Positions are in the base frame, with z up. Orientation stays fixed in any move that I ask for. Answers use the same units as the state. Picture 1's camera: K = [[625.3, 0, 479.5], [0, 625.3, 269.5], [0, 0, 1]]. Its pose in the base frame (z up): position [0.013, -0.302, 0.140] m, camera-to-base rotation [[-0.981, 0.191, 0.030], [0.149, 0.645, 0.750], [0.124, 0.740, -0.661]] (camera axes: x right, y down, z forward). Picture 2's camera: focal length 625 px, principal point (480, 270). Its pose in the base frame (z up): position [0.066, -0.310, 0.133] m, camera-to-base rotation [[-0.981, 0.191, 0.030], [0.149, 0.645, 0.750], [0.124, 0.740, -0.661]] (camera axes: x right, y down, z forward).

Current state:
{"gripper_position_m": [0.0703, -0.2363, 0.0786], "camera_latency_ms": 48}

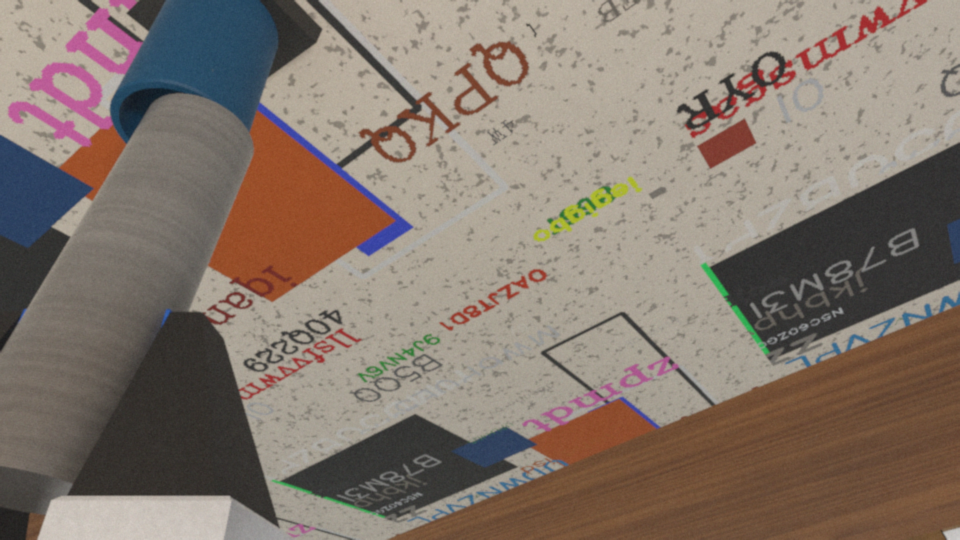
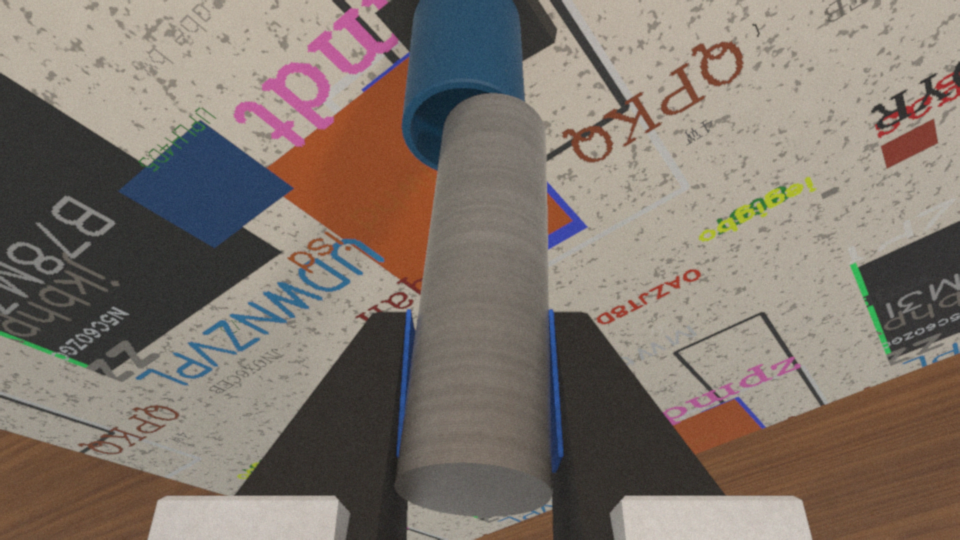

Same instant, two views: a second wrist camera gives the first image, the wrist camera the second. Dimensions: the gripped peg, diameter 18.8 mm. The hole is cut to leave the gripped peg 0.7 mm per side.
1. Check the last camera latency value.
48 ms
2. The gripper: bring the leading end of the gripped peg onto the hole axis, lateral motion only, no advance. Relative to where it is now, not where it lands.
[0.0057, 0.0006, -0.0008]
